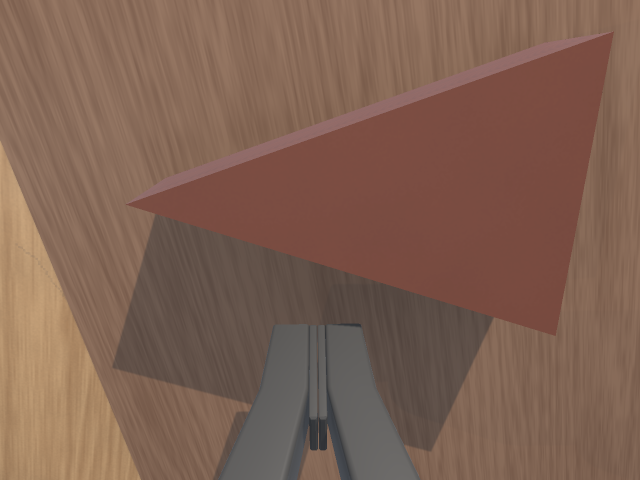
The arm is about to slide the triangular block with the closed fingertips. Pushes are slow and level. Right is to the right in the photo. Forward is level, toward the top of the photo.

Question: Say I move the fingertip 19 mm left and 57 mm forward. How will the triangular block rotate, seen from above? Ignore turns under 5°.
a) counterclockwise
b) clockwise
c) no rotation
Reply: b

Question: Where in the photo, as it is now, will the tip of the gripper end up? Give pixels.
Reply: (237, 133)

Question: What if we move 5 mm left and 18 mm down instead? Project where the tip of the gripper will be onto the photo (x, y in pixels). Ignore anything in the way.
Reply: (300, 311)

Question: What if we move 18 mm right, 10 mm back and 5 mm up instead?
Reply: (382, 383)
